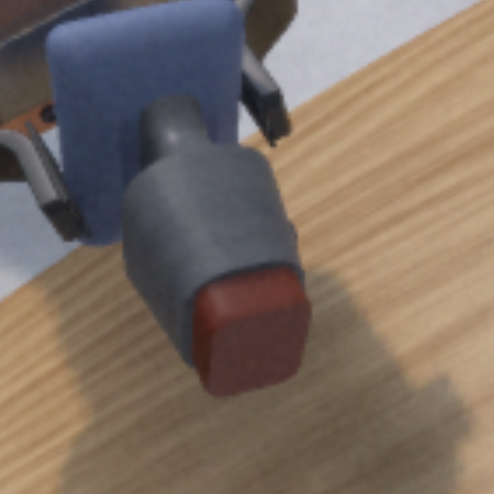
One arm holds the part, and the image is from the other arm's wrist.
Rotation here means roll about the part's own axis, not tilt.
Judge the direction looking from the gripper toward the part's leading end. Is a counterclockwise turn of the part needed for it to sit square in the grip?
No
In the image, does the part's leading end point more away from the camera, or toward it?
Toward
